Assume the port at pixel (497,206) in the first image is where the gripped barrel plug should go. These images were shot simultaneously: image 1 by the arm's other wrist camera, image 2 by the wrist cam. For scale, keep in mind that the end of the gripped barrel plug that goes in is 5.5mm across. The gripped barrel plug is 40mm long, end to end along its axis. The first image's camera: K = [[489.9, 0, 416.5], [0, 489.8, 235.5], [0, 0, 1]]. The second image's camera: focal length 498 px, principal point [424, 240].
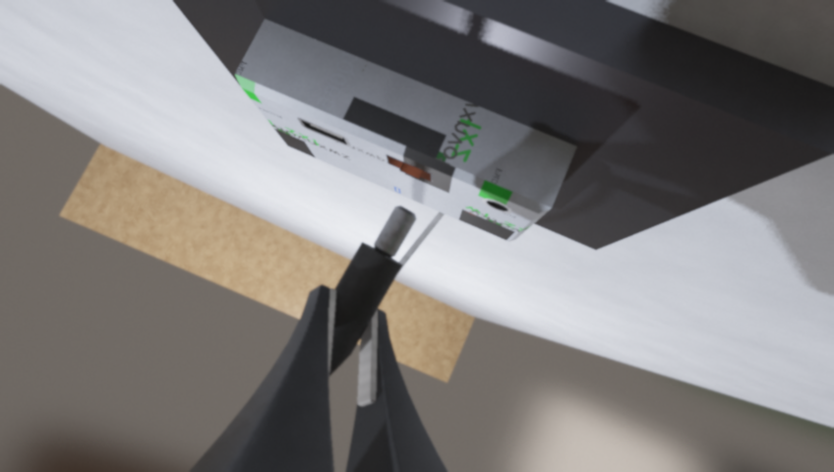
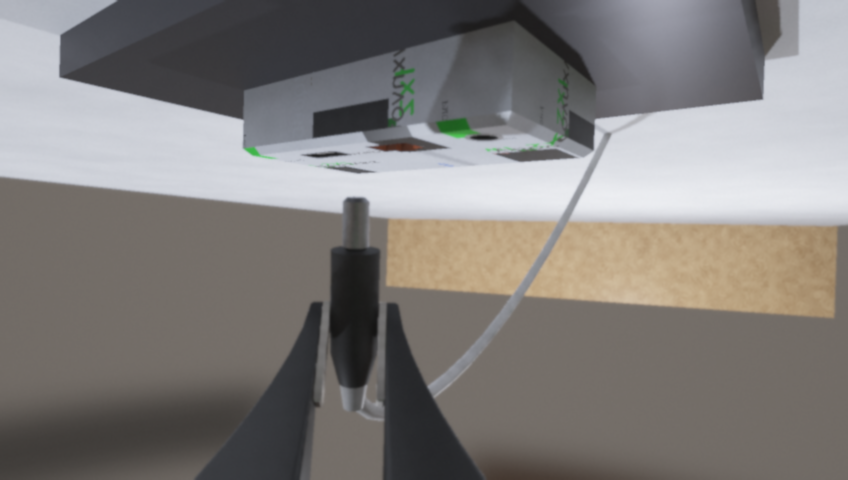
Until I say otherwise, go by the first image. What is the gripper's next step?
Tilt the gripped barrel plug's rear end 6 deg right and 8 deg closer to the camera, pivoting on its tip. Move the gripped barrel plug 18.8 mm right and 18.7 mm farther from the camera. Then slide it straight in.
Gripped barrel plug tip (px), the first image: [407, 209]
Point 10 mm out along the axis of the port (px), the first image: [482, 241]
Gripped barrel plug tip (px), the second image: [356, 197]
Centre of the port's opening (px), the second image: [484, 137]
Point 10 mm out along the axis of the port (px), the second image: [482, 184]
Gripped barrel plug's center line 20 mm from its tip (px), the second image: [355, 291]
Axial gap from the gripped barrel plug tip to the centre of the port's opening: 13.9 mm
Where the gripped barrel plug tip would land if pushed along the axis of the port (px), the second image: [358, 129]
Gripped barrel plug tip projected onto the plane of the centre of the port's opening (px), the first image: [433, 153]

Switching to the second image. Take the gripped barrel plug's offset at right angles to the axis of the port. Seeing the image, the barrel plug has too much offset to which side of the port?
The left

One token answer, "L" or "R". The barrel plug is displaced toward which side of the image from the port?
L

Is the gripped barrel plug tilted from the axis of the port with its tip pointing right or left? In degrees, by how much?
0 deg

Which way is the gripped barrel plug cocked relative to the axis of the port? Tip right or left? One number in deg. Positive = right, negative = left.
0
